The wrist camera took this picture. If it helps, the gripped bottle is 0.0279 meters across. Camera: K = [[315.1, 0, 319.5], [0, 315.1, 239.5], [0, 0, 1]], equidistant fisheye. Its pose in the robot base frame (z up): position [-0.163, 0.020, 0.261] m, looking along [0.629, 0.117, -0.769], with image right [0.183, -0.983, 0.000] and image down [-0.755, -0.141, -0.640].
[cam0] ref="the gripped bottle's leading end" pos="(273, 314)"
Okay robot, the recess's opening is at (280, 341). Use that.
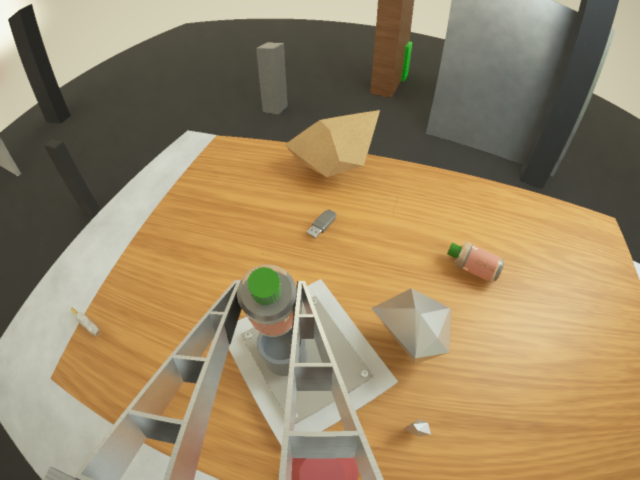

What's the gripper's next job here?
Tilt the gripped bottle's top 14 degrees away from the camera, pivoting on its lower end. Then guide it straight in.
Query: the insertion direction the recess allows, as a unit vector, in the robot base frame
[0.00, 0.00, -1.00]
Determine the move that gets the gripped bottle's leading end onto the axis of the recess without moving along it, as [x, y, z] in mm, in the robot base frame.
[0.2, 0.3, 0.0]
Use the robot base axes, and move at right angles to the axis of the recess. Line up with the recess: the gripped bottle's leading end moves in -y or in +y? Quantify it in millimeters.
+y, 0.3 mm
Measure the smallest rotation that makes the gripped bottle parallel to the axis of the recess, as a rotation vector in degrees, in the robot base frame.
[-6, 12, 0]
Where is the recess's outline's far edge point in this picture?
(275, 324)
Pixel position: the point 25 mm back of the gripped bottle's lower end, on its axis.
(270, 304)
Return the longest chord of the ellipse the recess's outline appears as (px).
40 px
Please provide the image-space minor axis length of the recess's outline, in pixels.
36 px
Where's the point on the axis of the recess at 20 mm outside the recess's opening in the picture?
(277, 330)
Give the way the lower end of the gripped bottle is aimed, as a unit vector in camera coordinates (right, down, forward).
[-0.07, 0.45, 0.89]
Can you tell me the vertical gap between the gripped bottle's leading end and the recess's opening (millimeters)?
44.7 mm
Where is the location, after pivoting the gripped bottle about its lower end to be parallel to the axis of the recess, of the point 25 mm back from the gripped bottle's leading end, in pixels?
(267, 294)
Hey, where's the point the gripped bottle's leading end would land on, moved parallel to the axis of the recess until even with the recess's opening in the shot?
(281, 341)
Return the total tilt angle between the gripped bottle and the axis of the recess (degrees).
14 degrees
